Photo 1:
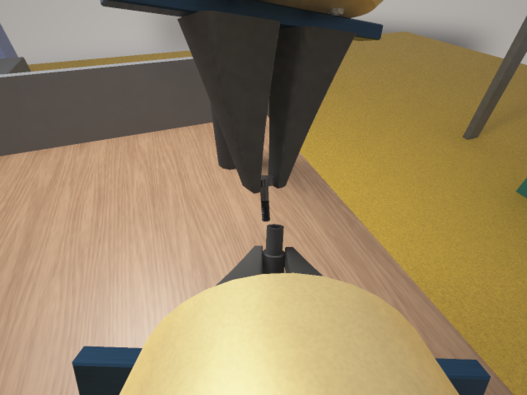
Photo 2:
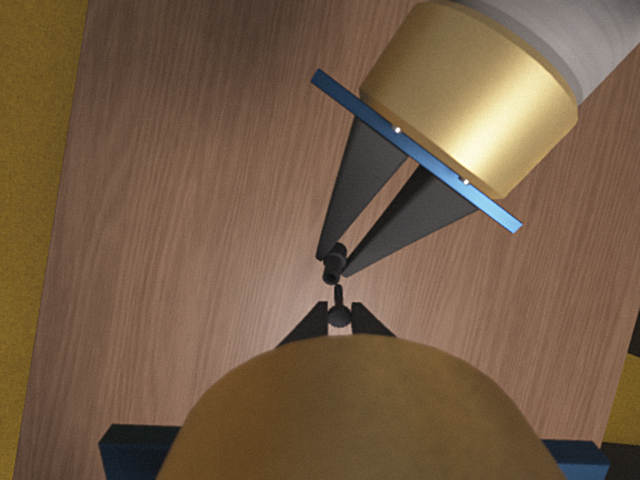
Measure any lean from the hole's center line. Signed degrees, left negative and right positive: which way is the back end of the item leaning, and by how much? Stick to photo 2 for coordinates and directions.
+7°
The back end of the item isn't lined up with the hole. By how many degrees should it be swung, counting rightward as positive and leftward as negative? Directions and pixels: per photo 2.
-7°
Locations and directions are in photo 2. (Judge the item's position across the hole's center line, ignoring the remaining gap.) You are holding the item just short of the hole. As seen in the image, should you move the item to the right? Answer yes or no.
No
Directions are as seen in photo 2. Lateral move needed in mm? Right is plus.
-3.9 mm
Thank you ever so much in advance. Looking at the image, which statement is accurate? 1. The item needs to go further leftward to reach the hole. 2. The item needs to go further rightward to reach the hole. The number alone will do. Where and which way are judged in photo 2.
1
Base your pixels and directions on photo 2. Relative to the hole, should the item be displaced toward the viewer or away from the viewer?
Toward the viewer
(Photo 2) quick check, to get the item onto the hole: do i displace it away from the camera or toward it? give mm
toward the camera, 2.2 mm
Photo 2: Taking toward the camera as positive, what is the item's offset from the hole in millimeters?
-2.2 mm
